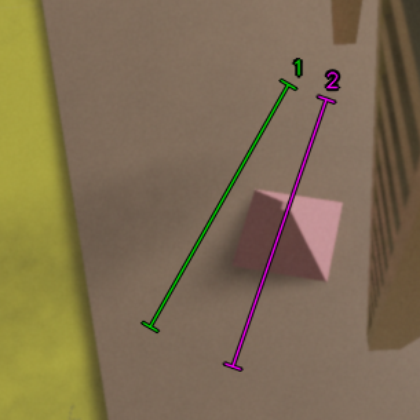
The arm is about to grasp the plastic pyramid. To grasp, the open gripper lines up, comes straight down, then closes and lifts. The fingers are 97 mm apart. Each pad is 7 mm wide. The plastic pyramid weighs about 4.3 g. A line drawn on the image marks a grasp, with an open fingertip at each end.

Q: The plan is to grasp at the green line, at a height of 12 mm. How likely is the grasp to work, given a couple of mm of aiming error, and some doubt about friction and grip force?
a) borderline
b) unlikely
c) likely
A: b
